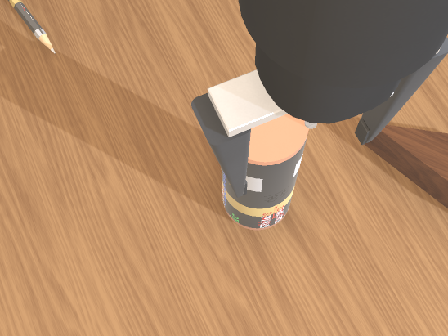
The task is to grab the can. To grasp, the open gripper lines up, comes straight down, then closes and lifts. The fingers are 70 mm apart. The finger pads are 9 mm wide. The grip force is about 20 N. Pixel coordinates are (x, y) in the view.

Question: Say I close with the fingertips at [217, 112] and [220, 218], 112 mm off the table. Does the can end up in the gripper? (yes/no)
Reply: no
